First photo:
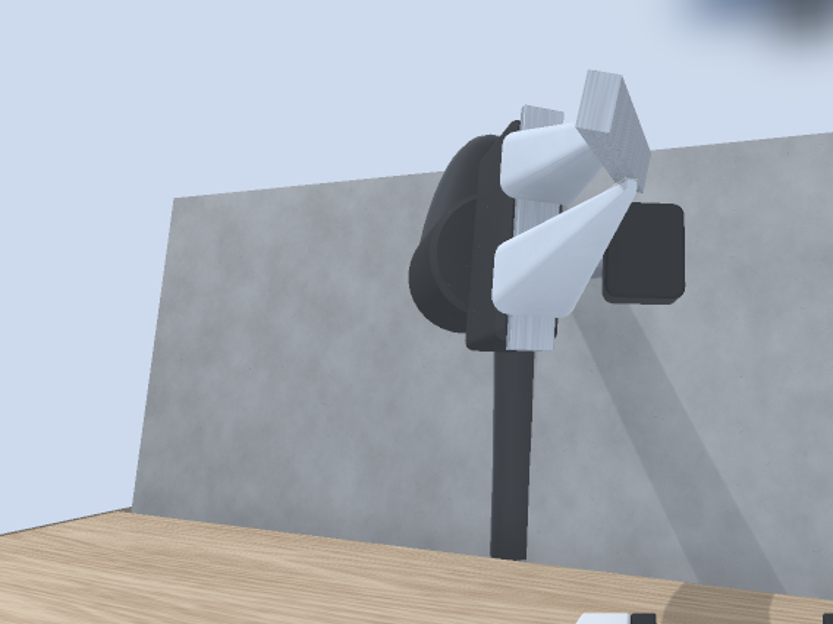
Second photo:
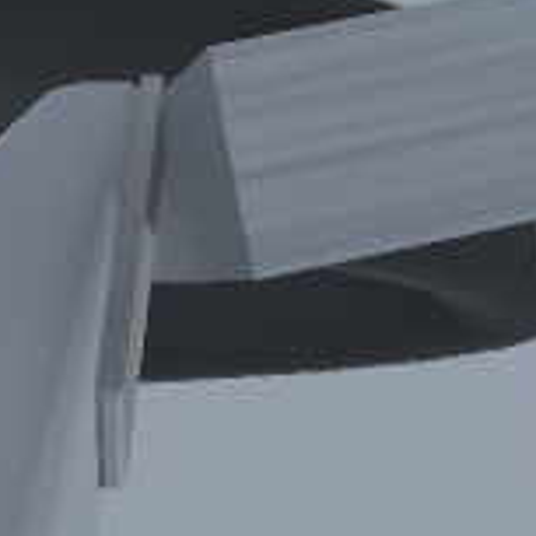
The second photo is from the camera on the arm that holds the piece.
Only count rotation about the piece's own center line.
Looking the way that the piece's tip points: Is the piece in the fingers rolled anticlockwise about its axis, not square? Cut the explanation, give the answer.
Yes
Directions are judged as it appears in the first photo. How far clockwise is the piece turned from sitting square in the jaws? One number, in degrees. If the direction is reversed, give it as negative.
+12
